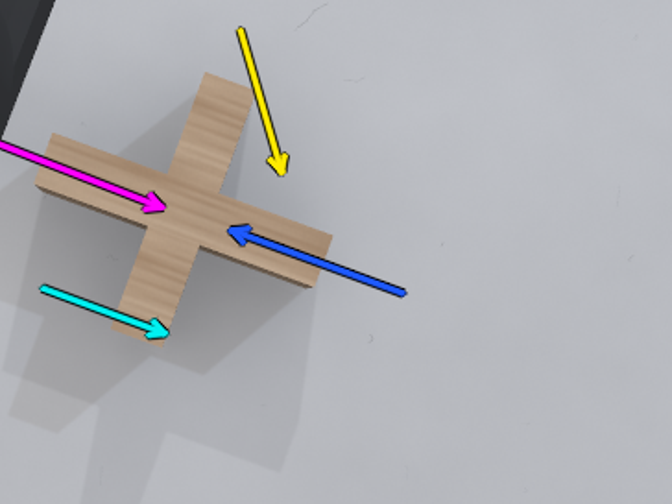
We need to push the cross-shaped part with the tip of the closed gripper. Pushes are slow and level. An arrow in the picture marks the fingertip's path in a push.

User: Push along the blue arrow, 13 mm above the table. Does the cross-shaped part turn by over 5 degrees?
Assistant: No
